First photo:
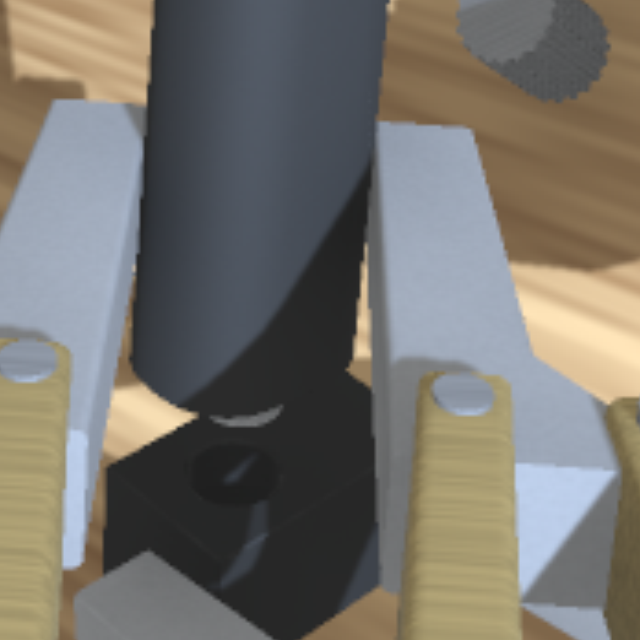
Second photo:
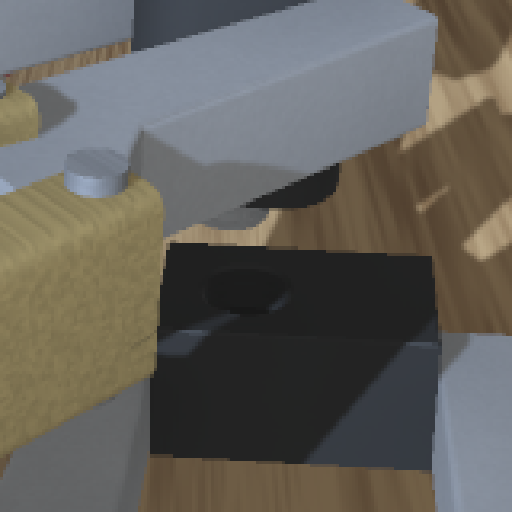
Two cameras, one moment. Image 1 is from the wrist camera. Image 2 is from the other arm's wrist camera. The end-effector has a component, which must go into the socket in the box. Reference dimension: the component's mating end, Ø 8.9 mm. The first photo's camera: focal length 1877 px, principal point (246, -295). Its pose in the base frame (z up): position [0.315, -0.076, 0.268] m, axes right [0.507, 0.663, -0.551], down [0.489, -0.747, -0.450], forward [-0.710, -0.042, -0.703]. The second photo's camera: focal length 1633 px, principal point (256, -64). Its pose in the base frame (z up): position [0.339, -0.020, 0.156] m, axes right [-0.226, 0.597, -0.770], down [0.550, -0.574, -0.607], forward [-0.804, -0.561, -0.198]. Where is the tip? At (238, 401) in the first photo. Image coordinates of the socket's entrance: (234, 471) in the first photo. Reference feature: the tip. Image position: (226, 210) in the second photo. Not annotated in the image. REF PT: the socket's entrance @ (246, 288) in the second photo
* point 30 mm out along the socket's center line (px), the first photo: (243, 213)
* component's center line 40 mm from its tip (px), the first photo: (270, 27)
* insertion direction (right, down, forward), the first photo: [-0.03, 0.96, 0.28]
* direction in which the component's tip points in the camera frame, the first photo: [-0.07, 0.97, 0.24]
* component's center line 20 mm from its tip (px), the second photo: (244, 38)
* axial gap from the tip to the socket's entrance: 11.1 mm
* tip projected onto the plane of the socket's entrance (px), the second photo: (224, 301)
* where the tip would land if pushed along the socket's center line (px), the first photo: (235, 495)
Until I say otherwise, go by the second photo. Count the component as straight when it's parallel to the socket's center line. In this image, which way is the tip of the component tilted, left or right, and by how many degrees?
Left, 4 degrees
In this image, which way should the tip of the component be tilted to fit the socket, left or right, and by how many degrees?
Right, 4 degrees
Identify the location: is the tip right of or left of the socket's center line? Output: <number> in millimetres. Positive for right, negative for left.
-2.4
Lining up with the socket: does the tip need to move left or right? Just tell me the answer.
right
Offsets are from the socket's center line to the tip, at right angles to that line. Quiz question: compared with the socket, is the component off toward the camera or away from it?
Toward it
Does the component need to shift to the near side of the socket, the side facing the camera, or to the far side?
far
